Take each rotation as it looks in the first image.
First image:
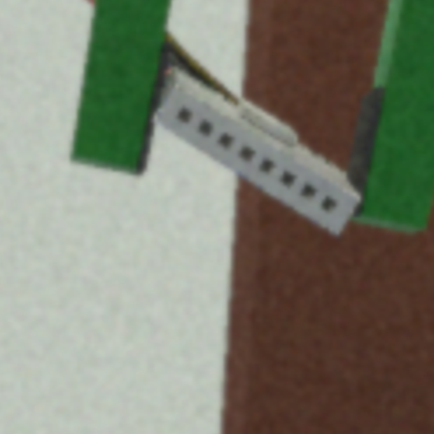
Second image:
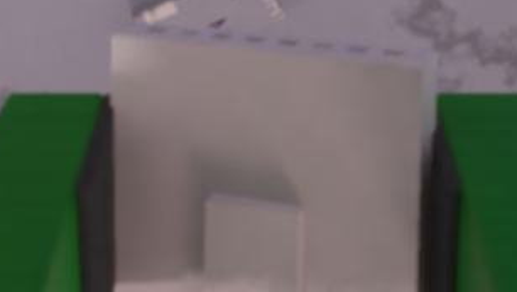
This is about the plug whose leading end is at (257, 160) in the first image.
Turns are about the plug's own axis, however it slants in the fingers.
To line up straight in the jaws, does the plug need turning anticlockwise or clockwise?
Anticlockwise
